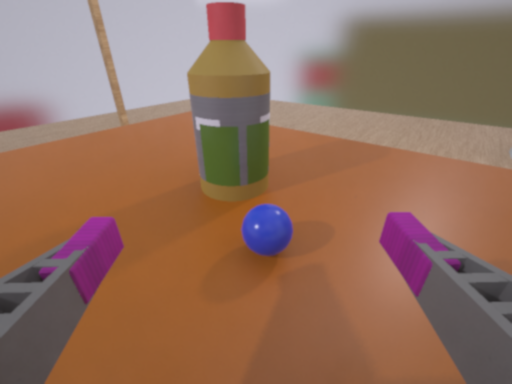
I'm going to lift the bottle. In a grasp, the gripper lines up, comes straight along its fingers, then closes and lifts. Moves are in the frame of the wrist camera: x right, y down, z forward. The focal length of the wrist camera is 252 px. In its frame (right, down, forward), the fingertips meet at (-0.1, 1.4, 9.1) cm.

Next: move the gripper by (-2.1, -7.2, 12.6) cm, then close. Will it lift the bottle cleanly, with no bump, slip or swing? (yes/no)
yes

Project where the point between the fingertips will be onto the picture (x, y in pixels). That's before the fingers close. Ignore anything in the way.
(230, 124)
